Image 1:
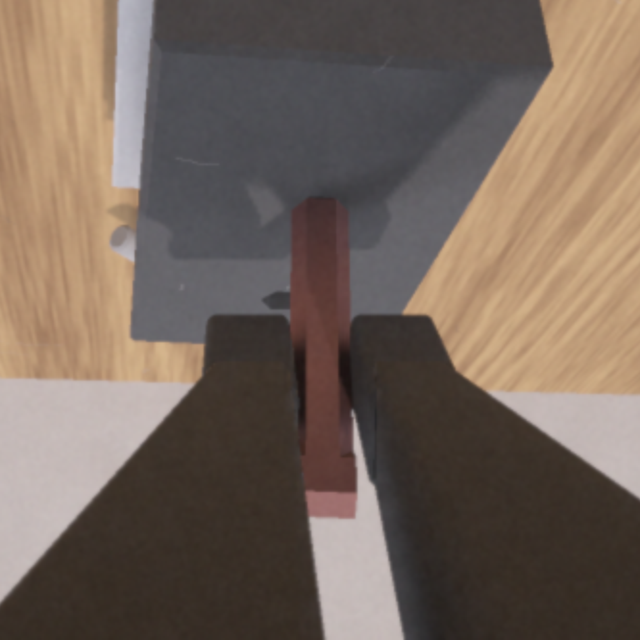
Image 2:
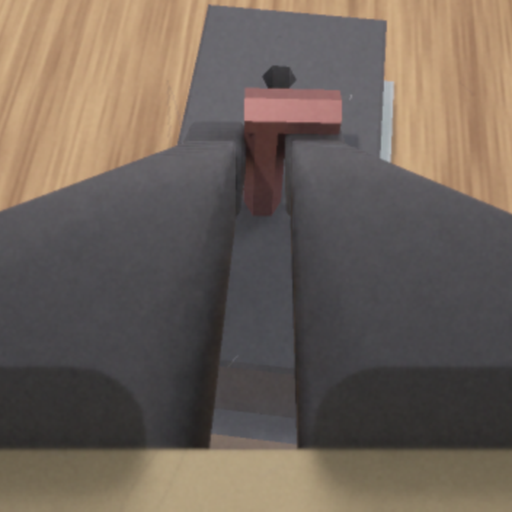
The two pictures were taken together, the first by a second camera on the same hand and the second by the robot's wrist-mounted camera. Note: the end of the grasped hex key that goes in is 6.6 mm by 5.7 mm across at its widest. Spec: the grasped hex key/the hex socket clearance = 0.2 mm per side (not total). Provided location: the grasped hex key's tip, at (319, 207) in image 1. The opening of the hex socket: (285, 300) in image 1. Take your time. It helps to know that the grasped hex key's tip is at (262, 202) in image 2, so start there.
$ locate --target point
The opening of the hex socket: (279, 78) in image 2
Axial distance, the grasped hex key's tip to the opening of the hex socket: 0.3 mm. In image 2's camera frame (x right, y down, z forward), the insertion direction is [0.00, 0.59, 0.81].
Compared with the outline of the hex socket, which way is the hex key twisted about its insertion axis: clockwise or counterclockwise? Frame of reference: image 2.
It's twisted counterclockwise.
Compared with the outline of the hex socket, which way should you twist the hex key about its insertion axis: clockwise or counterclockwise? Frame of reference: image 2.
Twist it clockwise.
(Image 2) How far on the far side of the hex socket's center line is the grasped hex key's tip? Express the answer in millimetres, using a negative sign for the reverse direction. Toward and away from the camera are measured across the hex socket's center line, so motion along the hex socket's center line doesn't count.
-27.8
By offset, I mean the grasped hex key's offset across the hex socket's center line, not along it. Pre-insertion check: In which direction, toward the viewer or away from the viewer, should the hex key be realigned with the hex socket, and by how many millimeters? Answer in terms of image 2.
Away from the viewer, 27.8 mm
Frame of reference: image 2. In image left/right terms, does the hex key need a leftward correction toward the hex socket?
No
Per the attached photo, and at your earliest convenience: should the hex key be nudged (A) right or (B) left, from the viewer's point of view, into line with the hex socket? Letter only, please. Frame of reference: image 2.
A
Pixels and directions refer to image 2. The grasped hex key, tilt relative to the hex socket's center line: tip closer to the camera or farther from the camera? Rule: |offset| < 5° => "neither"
neither
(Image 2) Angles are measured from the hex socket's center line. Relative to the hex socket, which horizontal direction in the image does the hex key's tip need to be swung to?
Right
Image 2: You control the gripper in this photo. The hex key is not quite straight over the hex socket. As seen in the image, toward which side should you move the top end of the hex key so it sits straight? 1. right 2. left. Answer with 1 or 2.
2
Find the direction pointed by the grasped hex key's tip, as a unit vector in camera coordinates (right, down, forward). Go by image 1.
[0.04, -0.80, 0.60]
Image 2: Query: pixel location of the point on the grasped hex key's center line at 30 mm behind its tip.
(266, 114)
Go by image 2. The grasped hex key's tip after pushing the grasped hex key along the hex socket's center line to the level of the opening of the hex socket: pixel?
(262, 203)
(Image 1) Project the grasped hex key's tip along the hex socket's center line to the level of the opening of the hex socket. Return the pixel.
(319, 205)
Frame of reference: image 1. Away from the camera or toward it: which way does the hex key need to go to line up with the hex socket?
away
